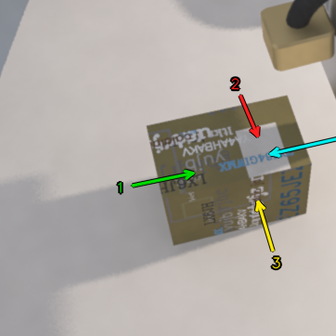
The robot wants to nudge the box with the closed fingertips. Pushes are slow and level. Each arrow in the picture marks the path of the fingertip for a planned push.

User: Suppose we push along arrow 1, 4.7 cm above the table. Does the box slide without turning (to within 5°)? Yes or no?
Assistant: Yes
